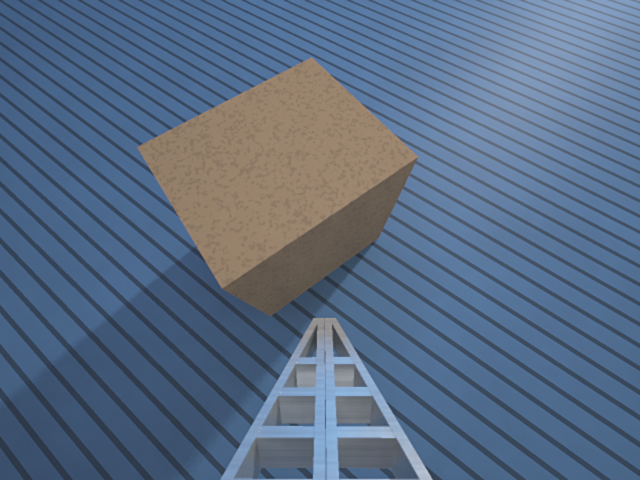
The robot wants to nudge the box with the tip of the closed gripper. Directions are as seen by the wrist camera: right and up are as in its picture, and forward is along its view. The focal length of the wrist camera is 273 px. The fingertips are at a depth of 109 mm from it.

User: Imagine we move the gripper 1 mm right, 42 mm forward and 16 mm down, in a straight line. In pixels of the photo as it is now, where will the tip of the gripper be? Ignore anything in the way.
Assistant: (324, 333)

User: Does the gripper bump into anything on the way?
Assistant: No.
